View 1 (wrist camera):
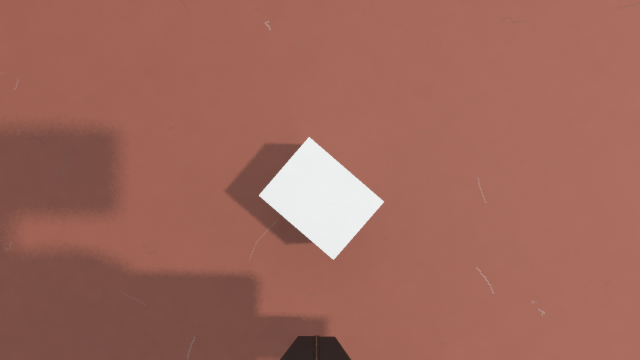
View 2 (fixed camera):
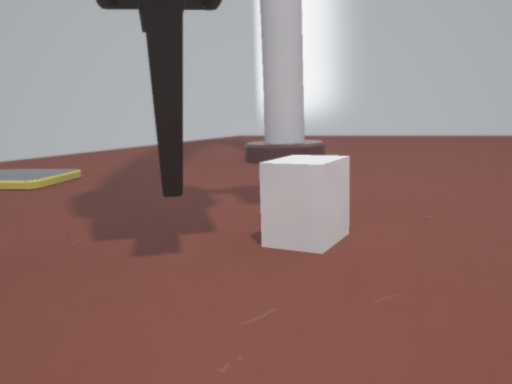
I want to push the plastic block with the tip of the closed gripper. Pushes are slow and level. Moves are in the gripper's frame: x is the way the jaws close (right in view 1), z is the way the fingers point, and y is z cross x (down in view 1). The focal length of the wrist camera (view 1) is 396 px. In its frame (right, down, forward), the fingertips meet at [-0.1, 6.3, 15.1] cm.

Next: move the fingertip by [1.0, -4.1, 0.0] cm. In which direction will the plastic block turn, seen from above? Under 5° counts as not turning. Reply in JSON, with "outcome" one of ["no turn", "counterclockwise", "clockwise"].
{"outcome": "counterclockwise"}

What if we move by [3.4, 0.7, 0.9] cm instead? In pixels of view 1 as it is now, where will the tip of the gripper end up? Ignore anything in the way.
[401, 354]

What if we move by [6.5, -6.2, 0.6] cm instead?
[484, 185]

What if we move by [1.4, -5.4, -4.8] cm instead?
[373, 220]

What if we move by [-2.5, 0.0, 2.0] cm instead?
[259, 323]

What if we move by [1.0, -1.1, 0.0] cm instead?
[342, 316]
